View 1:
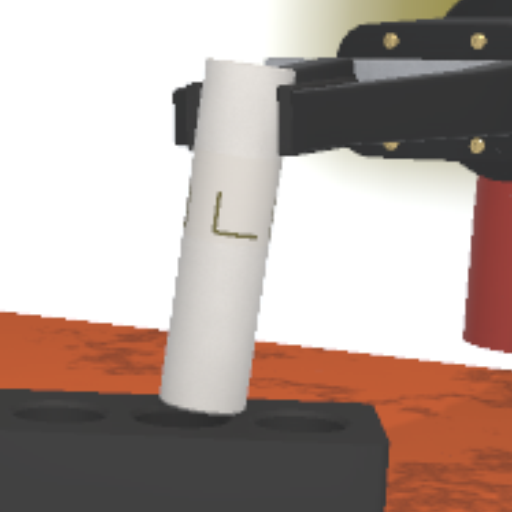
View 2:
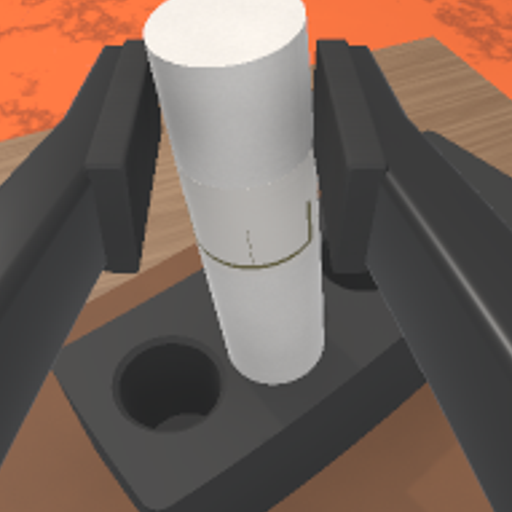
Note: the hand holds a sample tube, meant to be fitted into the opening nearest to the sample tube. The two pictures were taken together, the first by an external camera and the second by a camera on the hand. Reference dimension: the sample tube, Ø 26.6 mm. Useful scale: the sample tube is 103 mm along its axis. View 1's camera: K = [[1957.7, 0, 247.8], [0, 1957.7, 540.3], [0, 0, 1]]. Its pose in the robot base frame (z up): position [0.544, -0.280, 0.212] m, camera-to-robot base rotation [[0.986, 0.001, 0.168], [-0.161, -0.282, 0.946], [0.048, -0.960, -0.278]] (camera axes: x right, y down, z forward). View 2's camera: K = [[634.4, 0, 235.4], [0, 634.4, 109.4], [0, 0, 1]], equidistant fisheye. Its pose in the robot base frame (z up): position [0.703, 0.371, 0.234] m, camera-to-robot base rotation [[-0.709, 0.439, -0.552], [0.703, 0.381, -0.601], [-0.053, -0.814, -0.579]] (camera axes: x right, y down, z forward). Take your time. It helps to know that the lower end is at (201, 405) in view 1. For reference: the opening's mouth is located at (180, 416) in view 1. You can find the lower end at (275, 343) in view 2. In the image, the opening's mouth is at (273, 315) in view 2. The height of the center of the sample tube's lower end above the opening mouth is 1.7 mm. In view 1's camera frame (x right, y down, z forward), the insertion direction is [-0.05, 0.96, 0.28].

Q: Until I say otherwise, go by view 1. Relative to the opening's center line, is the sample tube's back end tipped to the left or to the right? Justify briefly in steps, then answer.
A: Lower end at (201, 405)
50 mm back along its center line: (225, 243)
If it were straight, that would be at (208, 242)
The difference has a component of 16.5 px to the right
At about 3.33 px/mm, that's 16.5 / 3.33 = 5.0 mm
Its back end leans asin(5.0 / 50) = 6° that way, so its lower end points to the left
So: right
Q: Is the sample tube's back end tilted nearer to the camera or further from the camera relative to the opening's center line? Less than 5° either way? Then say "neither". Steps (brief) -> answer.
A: If it were straight, the sample tube would be seen about 78° from end-on
It's seen about 78° from end-on
Its back end leans 78 - 78 = 0°
So: neither
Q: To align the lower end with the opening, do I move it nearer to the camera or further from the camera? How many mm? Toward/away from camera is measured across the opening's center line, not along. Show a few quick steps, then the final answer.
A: View 1: lower end at (201, 405), opening at (180, 416)
View 2: lower end at (275, 343), opening at (273, 315)
Let g be the gap along the axis, d the offset away from view 1's camera, and s the offset to the right in view 1
s ≈ 6.5 mm
In view 1 it looks 3.6 mm out along the axis: 0.98 g + 0.22 d = 3.6
In view 2 it looks -8.0 mm out along the axis: 0.59 g - 0.64 d - 0.5 s = -8.0
Solving: g = 1.7 mm, d = 9.0 mm
So: 9.0 mm nearer
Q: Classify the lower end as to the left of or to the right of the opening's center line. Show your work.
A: Lower end at (201, 405), opening at (180, 416)
Gap along the axis ≈ 1.7 mm
Pushed straight in, it lands at (201, 410)
Its miss has a component of 21.2 px to the right
Scale that way ≈ 3.27 px/mm
Offset = 21.2 / 3.27 = 6.5 mm
So: right
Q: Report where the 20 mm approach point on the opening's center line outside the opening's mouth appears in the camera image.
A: (182, 351)
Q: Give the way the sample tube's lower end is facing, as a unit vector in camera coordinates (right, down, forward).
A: [-0.15, 0.95, 0.26]
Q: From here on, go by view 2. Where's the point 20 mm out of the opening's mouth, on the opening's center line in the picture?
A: (273, 271)
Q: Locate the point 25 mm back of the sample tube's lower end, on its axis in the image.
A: (267, 294)
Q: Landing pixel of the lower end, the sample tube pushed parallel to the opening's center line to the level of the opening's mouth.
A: (275, 346)
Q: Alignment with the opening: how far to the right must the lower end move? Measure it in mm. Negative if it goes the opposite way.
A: -0.5
